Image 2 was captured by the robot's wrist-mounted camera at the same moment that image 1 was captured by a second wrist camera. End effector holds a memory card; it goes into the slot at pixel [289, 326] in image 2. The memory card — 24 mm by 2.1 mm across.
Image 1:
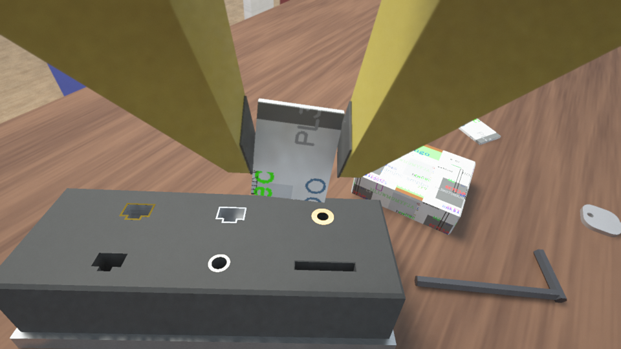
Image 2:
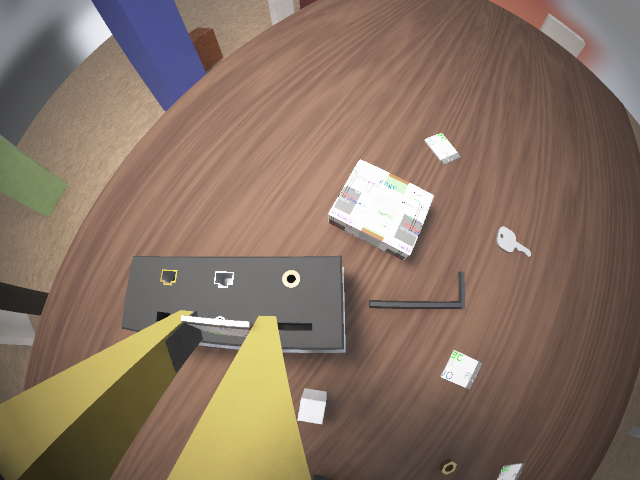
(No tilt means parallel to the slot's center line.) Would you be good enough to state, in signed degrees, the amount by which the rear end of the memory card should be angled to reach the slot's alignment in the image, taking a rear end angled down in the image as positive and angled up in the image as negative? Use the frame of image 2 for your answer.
+4°
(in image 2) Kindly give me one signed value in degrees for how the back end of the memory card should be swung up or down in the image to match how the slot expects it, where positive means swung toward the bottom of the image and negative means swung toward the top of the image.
+4°
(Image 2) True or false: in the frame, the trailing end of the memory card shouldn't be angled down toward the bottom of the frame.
False
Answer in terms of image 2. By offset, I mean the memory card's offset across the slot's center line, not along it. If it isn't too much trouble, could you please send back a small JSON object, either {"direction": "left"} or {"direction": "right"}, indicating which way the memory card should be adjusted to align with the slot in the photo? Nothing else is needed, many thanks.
{"direction": "right"}
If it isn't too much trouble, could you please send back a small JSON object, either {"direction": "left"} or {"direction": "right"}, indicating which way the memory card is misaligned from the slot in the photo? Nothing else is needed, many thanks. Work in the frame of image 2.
{"direction": "left"}
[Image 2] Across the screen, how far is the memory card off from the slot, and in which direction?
16.6 mm to the left
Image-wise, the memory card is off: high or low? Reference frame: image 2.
Low
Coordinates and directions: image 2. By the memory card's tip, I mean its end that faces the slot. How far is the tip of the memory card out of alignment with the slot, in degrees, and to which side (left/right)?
6 degrees, left
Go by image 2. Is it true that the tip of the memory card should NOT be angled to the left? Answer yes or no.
yes
